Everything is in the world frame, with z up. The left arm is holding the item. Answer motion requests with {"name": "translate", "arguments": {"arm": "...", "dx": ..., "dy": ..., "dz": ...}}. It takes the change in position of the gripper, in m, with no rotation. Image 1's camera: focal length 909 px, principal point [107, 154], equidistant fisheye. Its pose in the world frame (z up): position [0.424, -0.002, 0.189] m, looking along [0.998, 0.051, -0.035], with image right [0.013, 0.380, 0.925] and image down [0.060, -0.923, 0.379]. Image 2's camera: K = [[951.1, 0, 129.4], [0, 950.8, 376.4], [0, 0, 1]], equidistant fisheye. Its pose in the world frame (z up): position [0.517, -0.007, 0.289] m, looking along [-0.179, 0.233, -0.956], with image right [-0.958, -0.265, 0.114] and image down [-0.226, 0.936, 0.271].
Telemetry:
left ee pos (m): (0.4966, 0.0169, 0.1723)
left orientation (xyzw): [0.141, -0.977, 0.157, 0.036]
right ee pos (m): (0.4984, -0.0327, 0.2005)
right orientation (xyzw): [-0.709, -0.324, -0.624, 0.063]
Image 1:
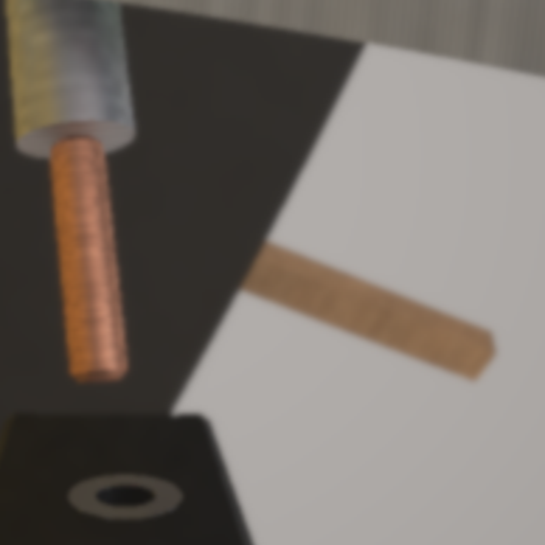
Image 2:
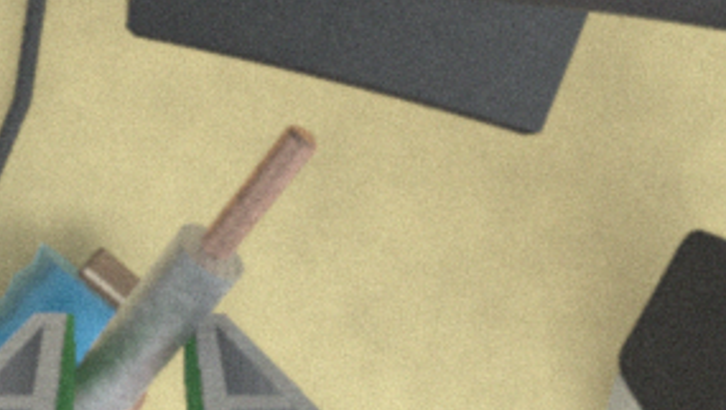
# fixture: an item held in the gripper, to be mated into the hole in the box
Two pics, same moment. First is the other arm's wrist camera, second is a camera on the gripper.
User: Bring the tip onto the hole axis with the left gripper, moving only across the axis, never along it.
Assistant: {"name": "translate", "arguments": {"arm": "left", "dx": 0.0000, "dy": 0.0007, "dz": 0.0017}}
